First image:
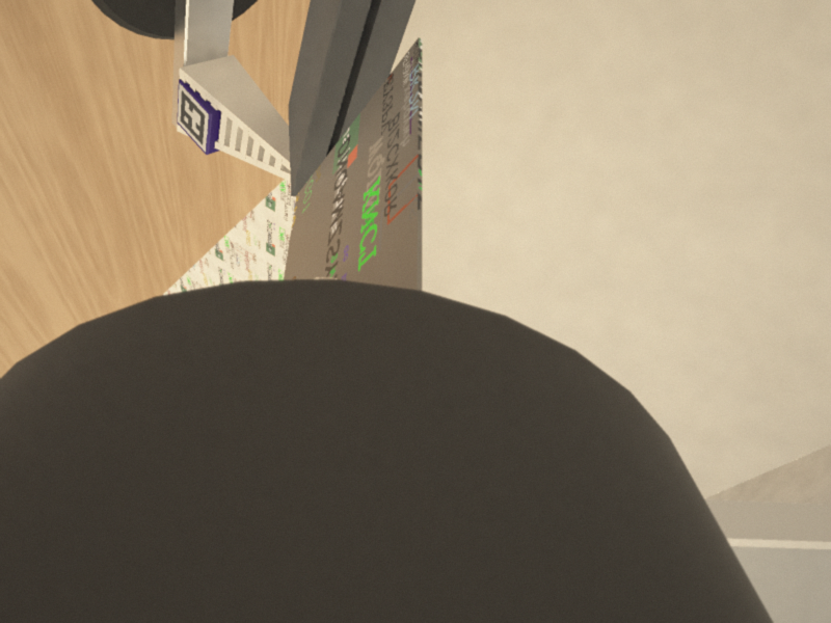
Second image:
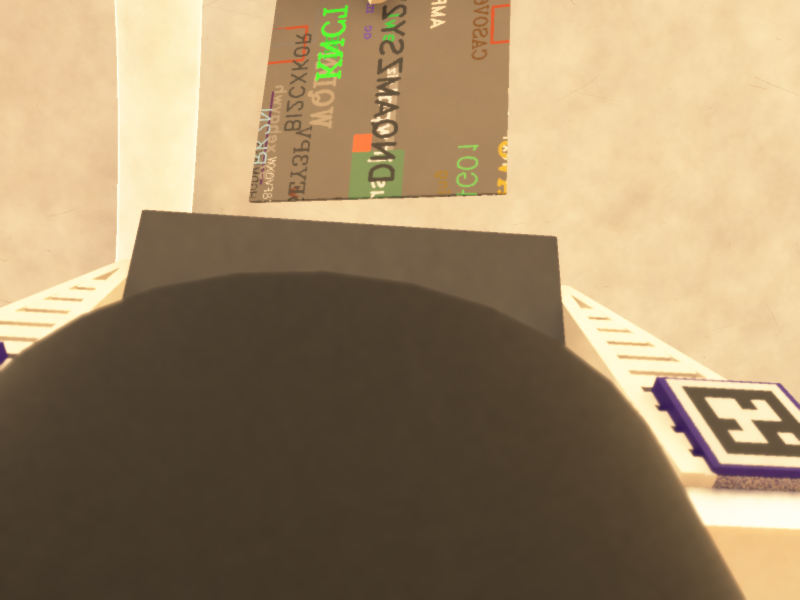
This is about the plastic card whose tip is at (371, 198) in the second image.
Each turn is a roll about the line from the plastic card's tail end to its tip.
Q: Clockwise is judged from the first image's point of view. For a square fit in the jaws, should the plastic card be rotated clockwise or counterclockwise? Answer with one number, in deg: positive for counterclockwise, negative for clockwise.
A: +30
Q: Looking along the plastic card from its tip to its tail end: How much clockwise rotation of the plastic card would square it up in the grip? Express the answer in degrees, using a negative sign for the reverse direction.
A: +30
